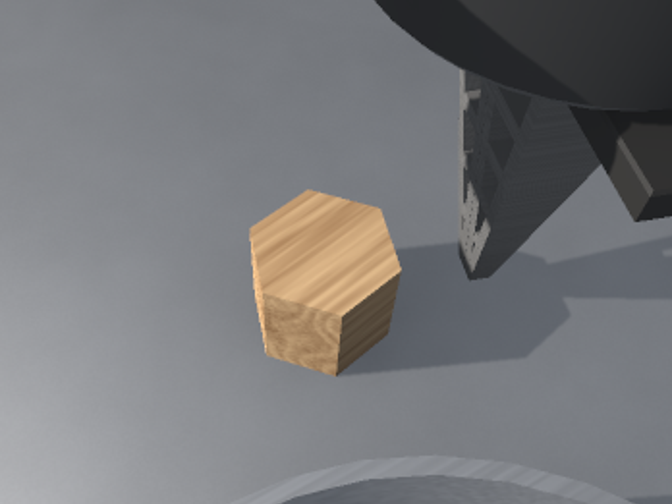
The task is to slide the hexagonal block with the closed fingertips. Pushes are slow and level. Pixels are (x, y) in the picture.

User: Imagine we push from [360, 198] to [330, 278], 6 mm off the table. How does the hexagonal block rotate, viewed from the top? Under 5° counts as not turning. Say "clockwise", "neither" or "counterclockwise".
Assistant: neither
